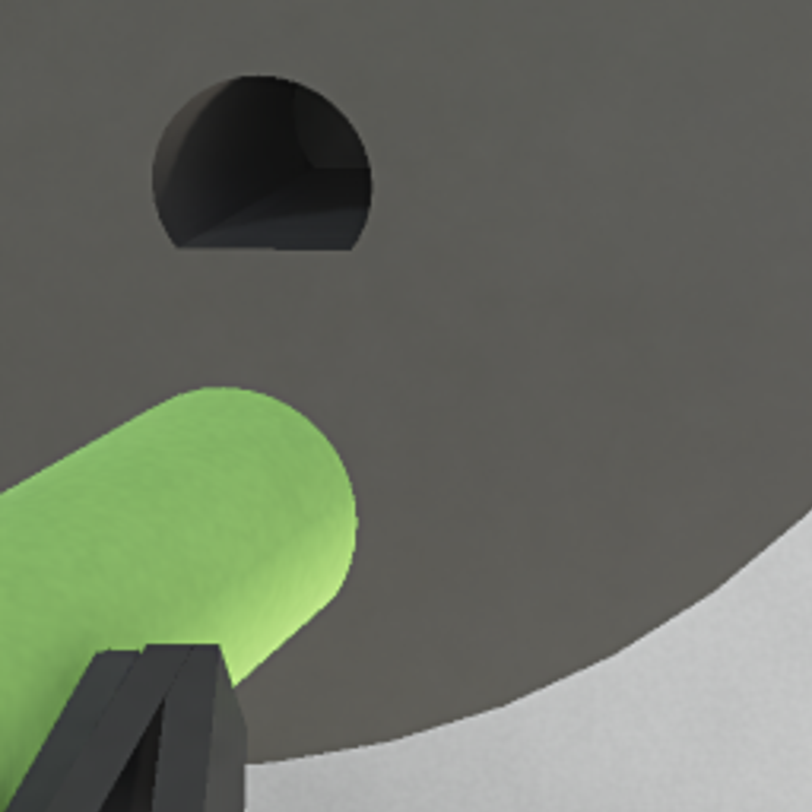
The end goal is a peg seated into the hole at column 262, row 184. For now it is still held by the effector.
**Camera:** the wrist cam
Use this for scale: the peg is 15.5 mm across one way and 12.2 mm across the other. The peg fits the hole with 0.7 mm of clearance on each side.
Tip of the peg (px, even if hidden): (233, 514)
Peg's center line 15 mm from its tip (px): (82, 623)
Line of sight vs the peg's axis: 33 degrees
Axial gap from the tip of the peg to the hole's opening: 36.2 mm
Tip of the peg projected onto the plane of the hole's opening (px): (454, 312)
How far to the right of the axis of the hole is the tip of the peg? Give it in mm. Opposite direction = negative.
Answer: 14.5
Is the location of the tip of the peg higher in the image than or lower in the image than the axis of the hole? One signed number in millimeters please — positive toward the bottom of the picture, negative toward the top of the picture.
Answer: 10.1
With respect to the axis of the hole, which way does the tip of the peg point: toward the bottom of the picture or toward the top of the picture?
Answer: Down
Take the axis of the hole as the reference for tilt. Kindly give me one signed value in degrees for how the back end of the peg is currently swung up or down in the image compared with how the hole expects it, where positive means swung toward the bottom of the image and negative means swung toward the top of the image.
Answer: -3°
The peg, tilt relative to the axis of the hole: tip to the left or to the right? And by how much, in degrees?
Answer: Right, 2 degrees
